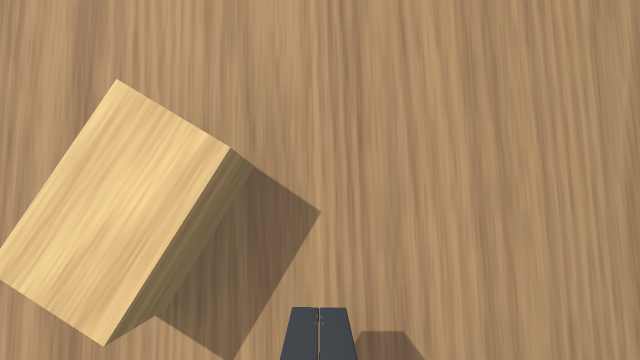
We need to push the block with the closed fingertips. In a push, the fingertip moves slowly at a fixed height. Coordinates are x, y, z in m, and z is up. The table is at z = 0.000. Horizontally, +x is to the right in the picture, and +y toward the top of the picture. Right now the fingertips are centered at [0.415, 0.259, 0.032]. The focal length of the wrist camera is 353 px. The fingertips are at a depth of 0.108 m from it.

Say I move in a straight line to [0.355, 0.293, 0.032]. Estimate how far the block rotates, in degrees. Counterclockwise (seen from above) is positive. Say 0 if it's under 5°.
0

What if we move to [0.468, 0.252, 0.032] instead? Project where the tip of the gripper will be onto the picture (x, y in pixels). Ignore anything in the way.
[494, 348]

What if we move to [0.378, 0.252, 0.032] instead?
[195, 348]

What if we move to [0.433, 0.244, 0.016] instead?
[371, 357]

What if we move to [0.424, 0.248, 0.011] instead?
[343, 339]

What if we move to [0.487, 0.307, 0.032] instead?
[542, 168]
